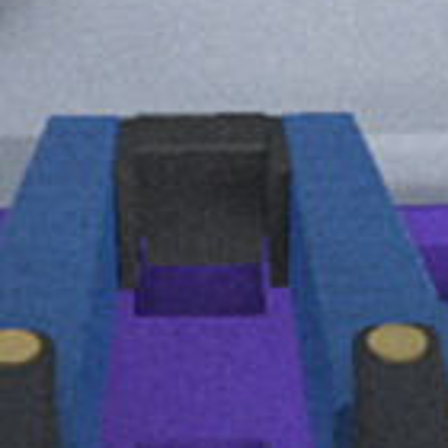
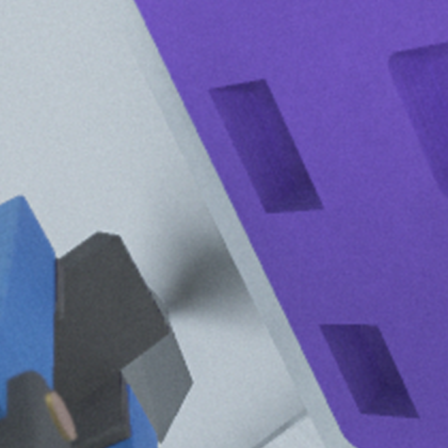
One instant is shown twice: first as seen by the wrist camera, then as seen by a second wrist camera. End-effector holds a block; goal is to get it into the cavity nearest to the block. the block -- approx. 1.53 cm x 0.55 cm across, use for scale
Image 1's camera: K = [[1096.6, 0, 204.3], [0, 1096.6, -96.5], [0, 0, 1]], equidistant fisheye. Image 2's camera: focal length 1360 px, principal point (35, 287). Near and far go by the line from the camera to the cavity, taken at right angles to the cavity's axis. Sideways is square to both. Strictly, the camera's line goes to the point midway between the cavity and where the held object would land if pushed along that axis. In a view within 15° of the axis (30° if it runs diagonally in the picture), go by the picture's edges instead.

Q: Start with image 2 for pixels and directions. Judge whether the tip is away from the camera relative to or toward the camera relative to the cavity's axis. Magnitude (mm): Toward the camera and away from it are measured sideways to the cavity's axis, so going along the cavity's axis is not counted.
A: 4.3 mm toward
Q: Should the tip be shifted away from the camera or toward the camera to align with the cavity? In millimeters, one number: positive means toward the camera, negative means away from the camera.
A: -4.3
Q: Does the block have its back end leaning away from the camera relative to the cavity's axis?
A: yes
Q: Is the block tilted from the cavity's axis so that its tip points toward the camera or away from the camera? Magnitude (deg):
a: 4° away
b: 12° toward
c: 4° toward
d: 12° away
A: b
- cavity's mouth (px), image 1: (199, 283)
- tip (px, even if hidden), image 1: (202, 249)
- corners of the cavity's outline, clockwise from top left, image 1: (135, 250), (263, 249), (265, 315), (134, 316)
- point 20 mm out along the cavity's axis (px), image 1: (200, 248)
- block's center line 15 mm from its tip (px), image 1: (201, 189)
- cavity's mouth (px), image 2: (265, 149)
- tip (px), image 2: (136, 280)
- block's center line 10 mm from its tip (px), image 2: (77, 323)
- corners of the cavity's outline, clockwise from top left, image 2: (207, 89), (265, 78), (324, 209), (266, 213)
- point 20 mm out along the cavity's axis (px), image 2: (180, 222)
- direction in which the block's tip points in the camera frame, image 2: [0.78, -0.56, 0.29]
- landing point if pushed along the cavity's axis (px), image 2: (289, 145)
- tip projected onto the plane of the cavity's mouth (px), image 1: (200, 310)
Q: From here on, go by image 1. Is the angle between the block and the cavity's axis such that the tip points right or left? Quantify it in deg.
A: 1° right
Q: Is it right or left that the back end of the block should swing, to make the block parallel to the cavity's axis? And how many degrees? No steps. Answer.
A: 1° right
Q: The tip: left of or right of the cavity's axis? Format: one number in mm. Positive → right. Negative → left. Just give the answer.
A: 0.1
